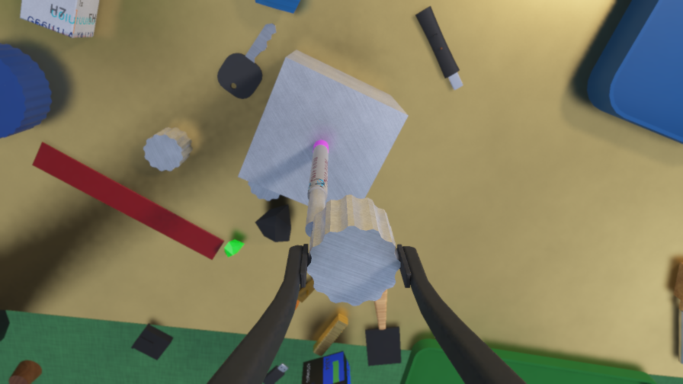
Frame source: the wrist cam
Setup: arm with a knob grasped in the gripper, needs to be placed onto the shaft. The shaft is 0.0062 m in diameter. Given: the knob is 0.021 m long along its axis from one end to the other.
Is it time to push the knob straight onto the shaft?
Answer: Not yet. Shift the knob 11.8 mm to the left and 0.6 mm nearer to the camera. Then guide it straight on.
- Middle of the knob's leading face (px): (351, 231)
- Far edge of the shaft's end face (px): (314, 238)
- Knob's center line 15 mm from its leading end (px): (352, 255)
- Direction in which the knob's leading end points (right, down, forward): [-0.01, -0.38, 0.92]
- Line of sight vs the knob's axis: 28°
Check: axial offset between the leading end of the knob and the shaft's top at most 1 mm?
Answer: Yes
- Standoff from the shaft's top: 0.4 mm
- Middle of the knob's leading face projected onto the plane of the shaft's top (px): (351, 230)
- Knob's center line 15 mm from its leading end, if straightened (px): (353, 255)
